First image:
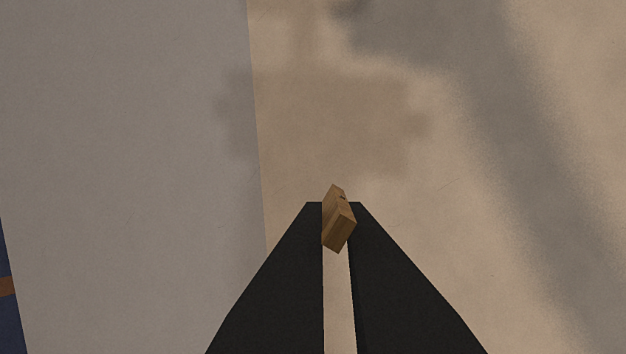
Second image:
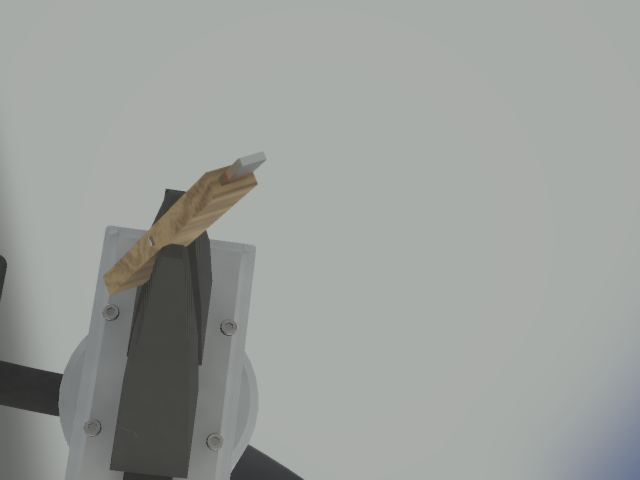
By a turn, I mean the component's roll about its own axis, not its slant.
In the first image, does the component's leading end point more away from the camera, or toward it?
away
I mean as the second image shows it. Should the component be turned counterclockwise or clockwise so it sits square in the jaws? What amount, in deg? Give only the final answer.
clockwise, 31 degrees
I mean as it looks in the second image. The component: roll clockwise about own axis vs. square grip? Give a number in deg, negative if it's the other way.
-31
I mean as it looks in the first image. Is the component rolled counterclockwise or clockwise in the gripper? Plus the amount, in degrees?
clockwise, 31 degrees
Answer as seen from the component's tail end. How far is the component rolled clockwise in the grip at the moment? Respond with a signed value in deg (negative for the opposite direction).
31
